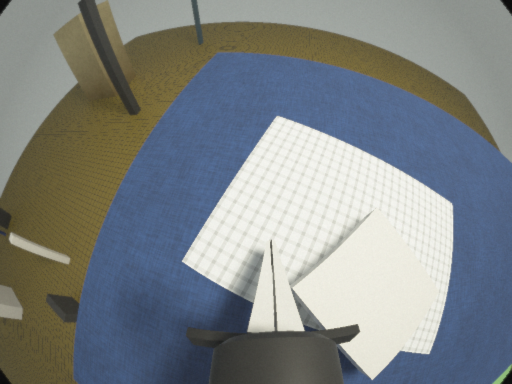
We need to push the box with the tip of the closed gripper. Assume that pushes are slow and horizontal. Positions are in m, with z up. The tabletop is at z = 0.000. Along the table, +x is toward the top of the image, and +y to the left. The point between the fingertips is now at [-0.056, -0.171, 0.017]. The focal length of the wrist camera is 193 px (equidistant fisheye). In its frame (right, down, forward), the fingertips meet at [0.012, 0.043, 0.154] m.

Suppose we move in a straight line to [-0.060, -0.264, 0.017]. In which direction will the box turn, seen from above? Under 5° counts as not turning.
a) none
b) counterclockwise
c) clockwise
c

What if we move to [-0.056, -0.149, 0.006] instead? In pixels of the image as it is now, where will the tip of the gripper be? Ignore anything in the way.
[244, 246]
